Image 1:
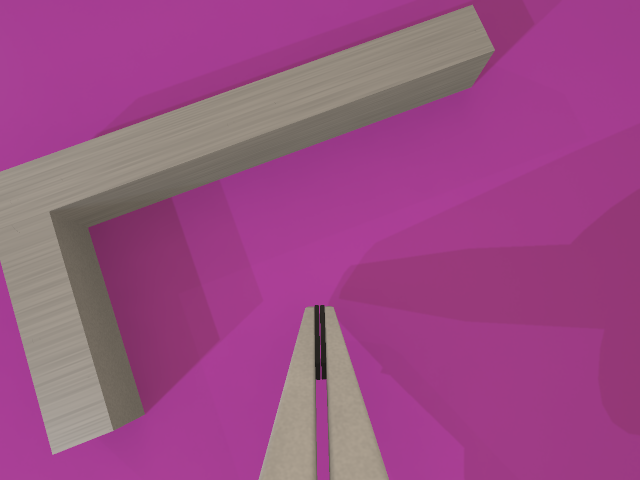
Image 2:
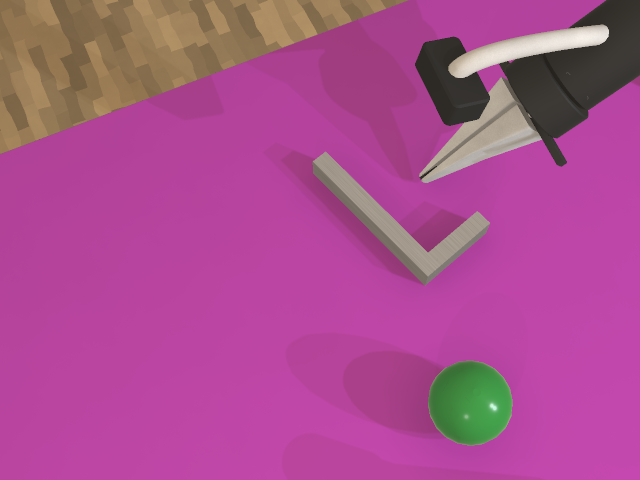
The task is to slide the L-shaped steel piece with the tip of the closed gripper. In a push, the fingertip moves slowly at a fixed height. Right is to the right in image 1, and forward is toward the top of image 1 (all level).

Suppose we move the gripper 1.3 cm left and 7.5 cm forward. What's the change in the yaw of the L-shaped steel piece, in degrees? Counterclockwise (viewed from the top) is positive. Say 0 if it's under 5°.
22

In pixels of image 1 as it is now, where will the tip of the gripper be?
(274, 46)

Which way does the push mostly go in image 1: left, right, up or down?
up

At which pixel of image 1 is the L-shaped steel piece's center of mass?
(200, 183)

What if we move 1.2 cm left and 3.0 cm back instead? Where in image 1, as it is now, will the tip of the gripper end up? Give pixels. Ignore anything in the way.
(272, 439)
